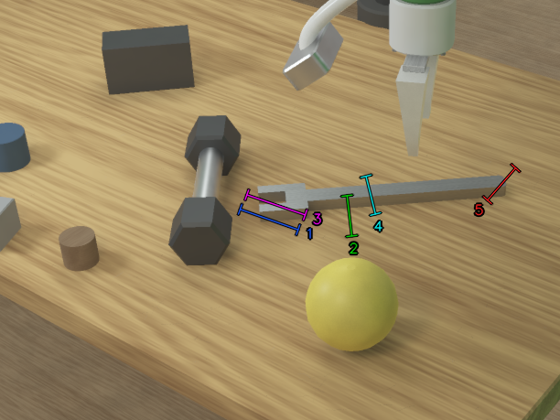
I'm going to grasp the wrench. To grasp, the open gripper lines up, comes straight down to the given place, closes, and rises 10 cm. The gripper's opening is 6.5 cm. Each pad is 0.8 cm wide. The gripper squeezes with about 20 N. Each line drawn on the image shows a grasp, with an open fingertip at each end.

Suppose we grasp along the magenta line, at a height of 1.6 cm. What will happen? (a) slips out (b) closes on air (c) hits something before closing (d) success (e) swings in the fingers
b
